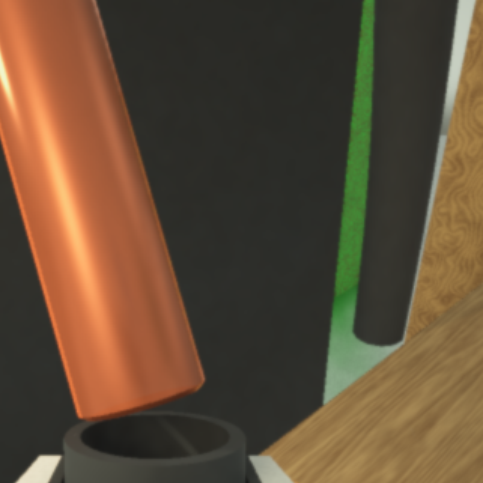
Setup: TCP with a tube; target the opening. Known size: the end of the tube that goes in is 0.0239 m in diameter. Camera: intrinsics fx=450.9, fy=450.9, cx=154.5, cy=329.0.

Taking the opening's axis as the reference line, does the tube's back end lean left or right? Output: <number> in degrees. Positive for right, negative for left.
-15.9
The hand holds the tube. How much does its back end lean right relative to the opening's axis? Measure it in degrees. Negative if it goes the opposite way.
-15.9
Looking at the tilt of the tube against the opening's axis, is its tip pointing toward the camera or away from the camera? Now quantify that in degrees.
6.0° toward
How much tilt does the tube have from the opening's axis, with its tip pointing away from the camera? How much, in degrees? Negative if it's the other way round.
-6.0
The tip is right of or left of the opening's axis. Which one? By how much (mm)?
2.1 mm left
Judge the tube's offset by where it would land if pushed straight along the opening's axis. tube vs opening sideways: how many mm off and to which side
2.1 mm, left
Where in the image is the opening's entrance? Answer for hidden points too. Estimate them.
(154, 433)
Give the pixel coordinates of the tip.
(143, 402)
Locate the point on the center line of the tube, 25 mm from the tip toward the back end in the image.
(106, 272)
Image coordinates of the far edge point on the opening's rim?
(154, 414)
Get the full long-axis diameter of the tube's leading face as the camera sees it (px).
118
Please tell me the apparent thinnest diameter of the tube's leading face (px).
14
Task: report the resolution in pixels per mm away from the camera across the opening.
1.6
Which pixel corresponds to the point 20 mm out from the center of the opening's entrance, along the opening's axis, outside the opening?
(154, 322)
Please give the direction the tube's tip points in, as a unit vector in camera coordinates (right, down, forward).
[0.27, 0.96, -0.03]
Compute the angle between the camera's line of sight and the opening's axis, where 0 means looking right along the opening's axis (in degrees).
73.3
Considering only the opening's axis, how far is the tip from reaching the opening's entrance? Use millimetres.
5.2 mm
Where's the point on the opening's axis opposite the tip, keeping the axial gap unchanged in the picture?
(154, 404)
